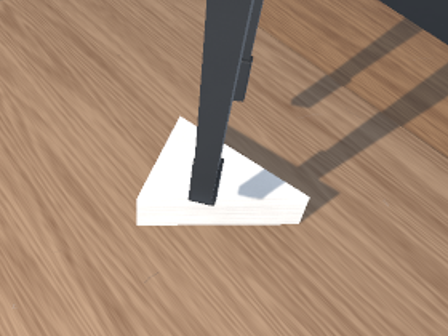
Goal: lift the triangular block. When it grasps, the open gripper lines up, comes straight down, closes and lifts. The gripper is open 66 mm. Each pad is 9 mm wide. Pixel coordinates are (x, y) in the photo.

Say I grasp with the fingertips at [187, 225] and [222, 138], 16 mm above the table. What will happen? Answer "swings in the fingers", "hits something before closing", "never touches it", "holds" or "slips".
holds
